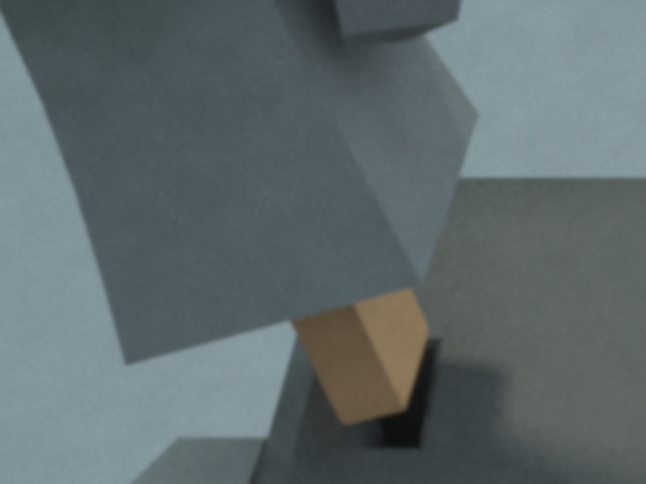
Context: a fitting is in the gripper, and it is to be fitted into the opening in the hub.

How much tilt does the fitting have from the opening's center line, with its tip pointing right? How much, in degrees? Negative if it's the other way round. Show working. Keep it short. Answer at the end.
Tip at [388, 377]
10 mm back along its center line: [300, 192]
If it were straight, that would be at [360, 197]
The difference has a component of 59.6 px left
At about 22.71 px/mm, that's 59.6 / 22.71 = 2.6 mm
Its tail end leans asin(2.6 / 10) = 15° that way, so its tip points right
Final answer: 15

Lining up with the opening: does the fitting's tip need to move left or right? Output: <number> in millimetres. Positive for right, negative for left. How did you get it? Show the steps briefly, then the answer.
Tip at [388, 377], opening at [392, 391]
Gap along the axis ≈ 1.0 mm
Pushed straight in, it lands at [391, 393]
Its miss has a component of 1.6 px left
Scale that way ≈ 20.33 px/mm
Offset = 1.6 / 20.33 = 0.1 mm
Final answer: 0.1

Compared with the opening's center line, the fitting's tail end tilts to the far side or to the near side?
far side

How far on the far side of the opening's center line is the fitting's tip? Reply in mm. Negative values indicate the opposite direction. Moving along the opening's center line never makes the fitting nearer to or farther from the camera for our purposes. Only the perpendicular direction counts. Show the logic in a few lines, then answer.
Tip at [388, 377], opening at [392, 391]
Gap along the axis ≈ 1.0 mm
Pushed straight in, it lands at [391, 393]
Its miss has a component of 1.8 px to the near side
Scale that way ≈ 12.4 px/mm
Offset = 1.8 / 12.4 = 0.1 mm
Final answer: -0.1

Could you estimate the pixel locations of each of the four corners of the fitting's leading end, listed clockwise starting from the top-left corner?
[373, 346], [430, 331], [405, 411], [344, 427]

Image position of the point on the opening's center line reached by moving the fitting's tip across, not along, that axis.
[389, 375]

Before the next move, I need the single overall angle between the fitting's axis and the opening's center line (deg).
19 degrees
